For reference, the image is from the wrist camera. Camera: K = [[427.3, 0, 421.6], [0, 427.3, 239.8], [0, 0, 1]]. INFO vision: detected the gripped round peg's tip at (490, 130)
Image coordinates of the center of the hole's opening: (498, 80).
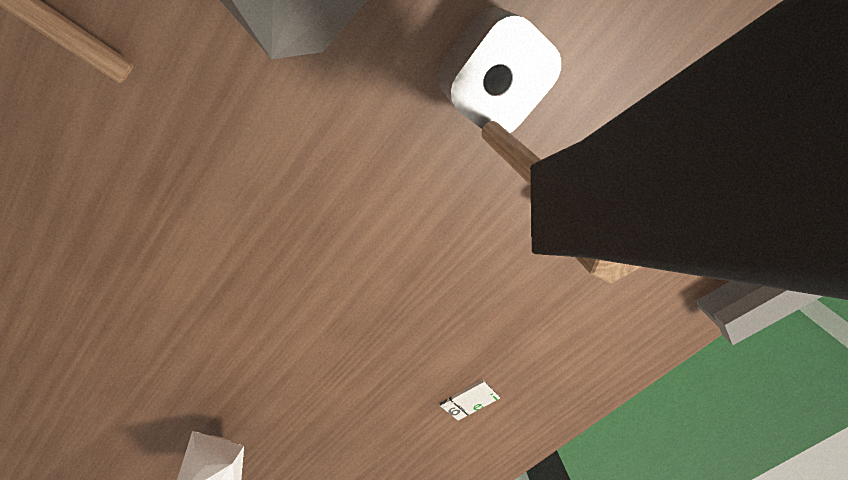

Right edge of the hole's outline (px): (512, 79)
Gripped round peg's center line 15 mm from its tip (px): (511, 149)
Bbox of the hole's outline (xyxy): [483, 64, 512, 95]
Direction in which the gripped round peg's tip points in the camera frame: [-0.31, -0.59, 0.75]
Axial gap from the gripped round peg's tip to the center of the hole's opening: 2.4 mm
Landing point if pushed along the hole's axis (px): (488, 127)
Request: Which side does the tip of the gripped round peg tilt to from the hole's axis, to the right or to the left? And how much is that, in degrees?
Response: 7° left
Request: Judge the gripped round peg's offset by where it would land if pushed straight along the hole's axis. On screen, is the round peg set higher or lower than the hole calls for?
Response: lower
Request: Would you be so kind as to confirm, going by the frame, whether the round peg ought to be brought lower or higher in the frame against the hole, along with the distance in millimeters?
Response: Higher, 15.5 mm
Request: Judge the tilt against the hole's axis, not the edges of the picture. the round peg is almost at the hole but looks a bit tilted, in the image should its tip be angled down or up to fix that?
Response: its tip should be angled down.
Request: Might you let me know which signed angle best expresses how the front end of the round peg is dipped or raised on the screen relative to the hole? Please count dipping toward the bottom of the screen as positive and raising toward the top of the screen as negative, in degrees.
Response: -2°
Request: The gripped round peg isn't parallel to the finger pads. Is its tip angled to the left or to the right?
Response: Left
